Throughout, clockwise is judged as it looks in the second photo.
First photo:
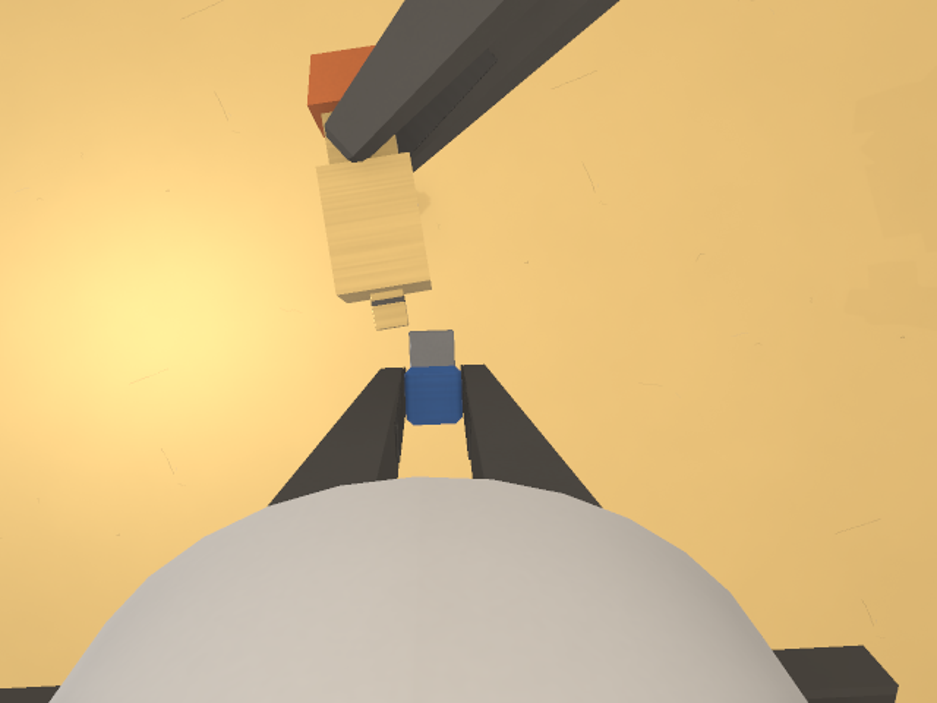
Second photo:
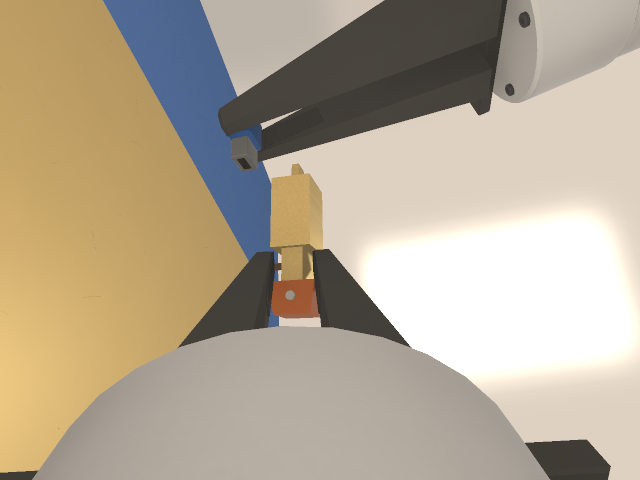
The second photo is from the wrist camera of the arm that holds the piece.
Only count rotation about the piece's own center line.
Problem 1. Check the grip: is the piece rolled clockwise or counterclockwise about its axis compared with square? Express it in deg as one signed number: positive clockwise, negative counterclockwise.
-16
